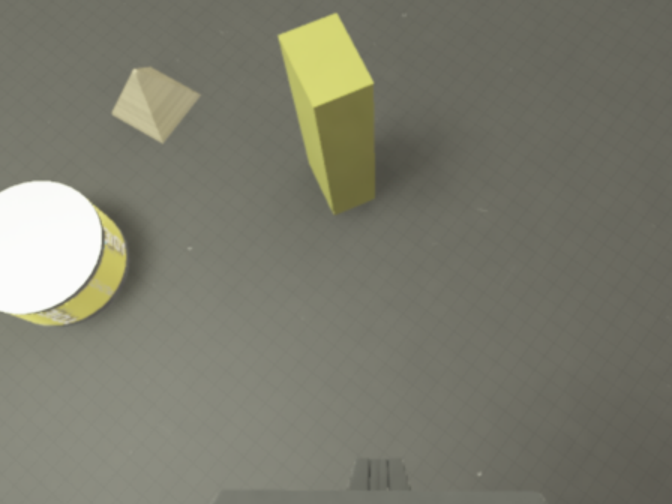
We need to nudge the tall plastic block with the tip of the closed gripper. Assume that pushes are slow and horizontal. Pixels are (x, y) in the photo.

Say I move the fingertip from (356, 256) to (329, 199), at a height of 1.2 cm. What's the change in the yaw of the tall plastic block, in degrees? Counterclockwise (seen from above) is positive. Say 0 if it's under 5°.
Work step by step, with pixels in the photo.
In the photo, it goes mostly up.
The center of mass is at (335, 131). Projected to the push's height, it's at (340, 171).
The push's line passes left of the center of mass.
Pushing up, left of the center of mass, turns it clockwise.
Answer: -18
